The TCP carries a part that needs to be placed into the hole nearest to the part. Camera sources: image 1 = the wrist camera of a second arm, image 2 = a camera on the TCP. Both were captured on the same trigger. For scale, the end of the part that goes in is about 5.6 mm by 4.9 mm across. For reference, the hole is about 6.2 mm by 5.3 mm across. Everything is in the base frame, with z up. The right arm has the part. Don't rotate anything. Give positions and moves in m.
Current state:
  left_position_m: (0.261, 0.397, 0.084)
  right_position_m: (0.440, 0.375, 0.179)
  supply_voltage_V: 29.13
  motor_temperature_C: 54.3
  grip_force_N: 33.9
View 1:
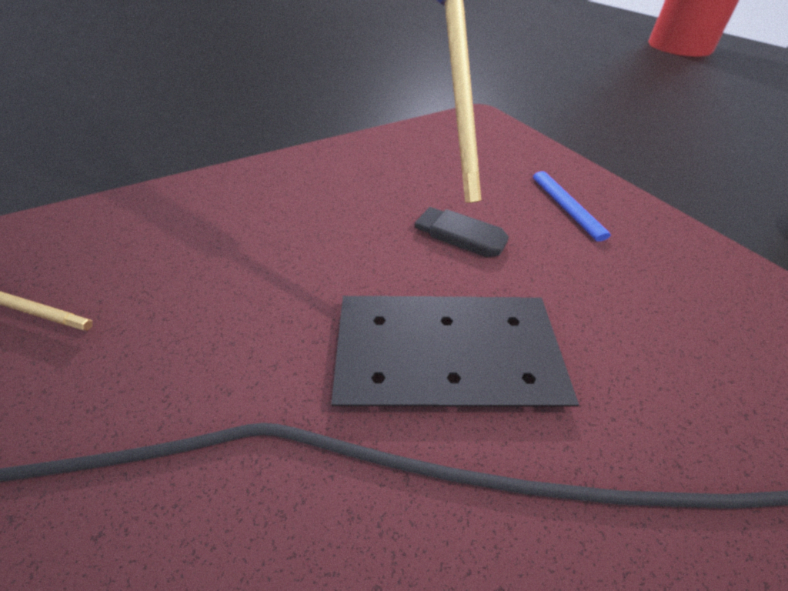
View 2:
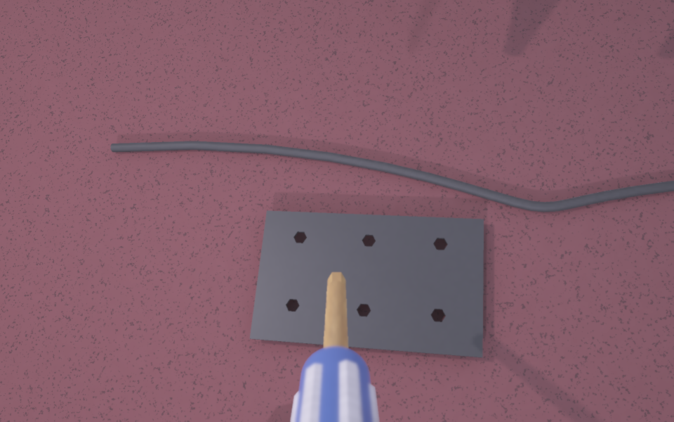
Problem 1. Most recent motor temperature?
54.3 C
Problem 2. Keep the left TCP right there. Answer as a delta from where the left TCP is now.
(0.000, 0.000, 0.000)
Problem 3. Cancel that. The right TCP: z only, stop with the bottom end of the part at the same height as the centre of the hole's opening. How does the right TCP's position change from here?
(0.000, 0.000, -0.065)
